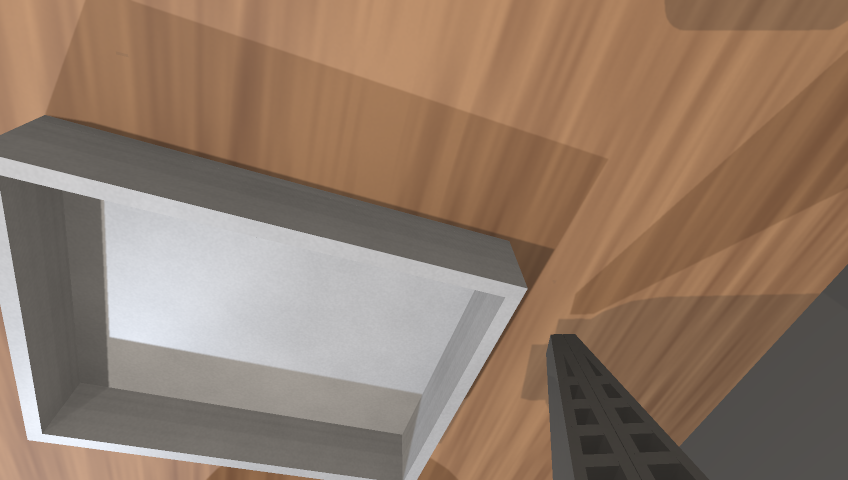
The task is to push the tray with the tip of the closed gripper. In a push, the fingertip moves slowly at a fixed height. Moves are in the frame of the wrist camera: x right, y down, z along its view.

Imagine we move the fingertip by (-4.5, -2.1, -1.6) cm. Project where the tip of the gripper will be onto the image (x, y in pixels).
(408, 280)

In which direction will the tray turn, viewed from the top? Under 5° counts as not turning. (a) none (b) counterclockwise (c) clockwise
b
